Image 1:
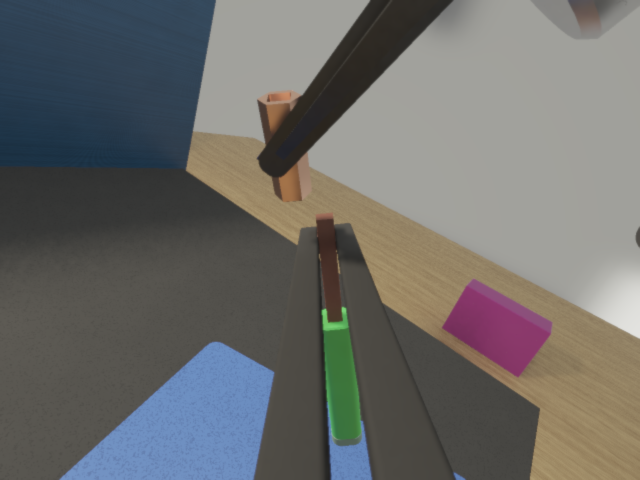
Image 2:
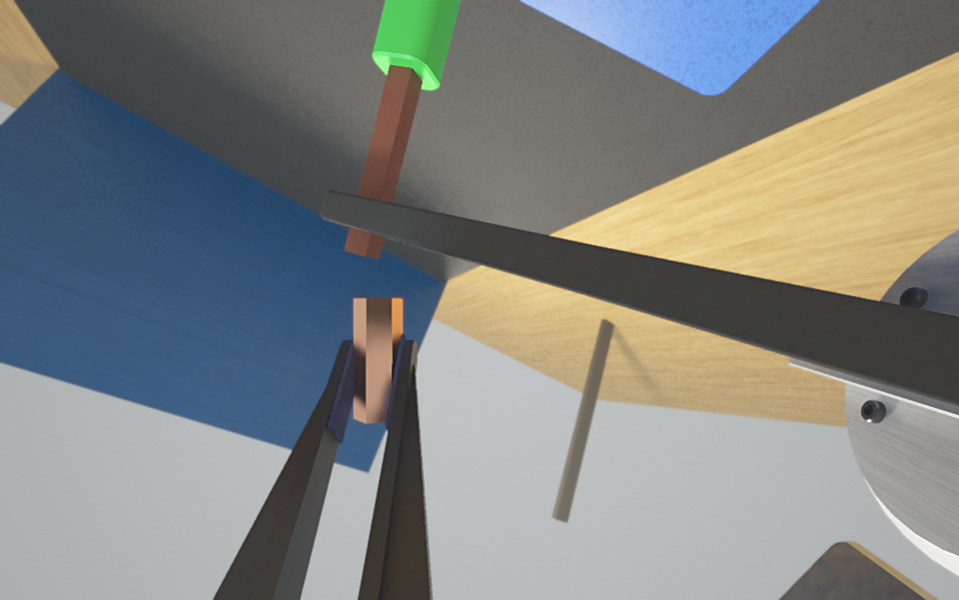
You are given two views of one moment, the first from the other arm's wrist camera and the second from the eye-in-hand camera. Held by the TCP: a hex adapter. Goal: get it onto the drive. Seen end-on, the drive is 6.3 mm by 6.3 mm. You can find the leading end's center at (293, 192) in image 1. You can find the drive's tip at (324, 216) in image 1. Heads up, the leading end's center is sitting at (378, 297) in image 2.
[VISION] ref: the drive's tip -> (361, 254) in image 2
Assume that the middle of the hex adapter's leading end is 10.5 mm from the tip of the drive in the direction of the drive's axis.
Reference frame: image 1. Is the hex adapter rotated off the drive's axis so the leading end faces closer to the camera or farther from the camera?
farther
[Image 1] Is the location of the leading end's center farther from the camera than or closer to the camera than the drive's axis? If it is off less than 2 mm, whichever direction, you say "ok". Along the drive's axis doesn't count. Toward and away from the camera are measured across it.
ok
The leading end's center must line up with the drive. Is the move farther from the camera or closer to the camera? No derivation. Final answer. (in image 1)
farther
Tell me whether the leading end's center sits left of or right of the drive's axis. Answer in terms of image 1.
left
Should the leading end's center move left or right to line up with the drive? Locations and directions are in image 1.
right
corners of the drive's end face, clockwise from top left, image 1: (315, 214), (332, 212), (333, 218), (315, 220)
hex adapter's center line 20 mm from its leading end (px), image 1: (285, 138)
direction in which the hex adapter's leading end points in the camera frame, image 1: [0.08, 0.76, 0.64]
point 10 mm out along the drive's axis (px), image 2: (352, 293)
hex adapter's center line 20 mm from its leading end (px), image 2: (378, 370)
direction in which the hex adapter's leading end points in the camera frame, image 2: [0.00, -1.00, 0.01]
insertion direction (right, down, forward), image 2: [0.26, -0.96, -0.07]
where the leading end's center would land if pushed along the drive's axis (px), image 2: (387, 260)
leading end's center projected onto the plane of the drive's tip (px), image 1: (297, 221)
